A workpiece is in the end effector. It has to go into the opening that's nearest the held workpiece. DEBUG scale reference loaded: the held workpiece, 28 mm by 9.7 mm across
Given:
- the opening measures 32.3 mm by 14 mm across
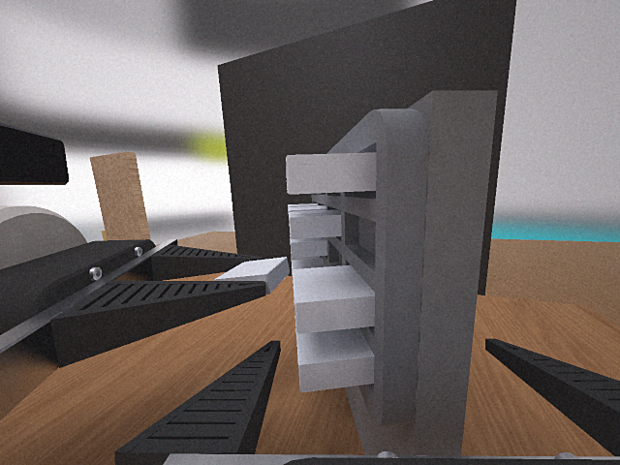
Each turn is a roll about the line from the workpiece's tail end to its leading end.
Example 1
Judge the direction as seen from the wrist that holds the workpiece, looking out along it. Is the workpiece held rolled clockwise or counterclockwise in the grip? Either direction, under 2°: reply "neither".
counterclockwise

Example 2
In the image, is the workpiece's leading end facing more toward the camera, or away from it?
toward
